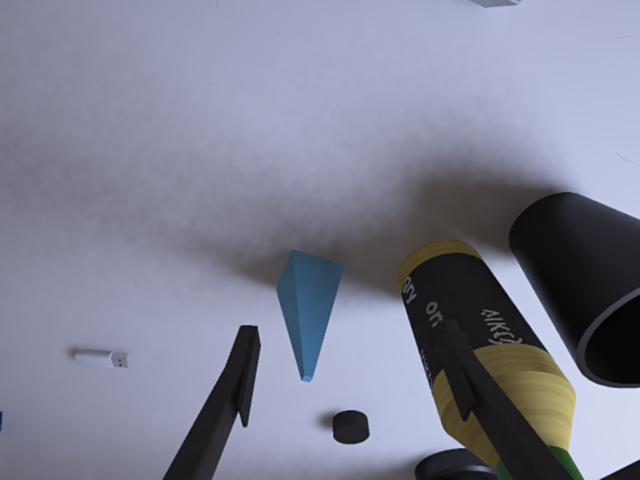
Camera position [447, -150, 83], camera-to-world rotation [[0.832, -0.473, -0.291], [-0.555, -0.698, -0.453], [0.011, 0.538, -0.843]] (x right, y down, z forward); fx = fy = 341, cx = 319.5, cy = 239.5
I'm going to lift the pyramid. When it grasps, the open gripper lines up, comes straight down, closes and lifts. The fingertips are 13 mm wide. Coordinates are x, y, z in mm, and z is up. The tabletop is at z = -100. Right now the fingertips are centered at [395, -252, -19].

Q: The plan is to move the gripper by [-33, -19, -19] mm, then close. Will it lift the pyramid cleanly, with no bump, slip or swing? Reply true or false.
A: true

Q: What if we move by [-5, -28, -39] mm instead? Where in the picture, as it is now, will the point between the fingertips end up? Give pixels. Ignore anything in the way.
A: [360, 311]

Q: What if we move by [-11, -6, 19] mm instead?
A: [334, 387]

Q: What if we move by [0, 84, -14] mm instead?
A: [221, 167]

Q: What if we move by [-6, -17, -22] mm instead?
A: [350, 323]

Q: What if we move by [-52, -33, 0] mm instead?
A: [293, 408]

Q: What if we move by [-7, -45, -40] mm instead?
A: [371, 329]

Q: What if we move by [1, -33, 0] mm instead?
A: [384, 372]

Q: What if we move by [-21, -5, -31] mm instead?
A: [313, 309]
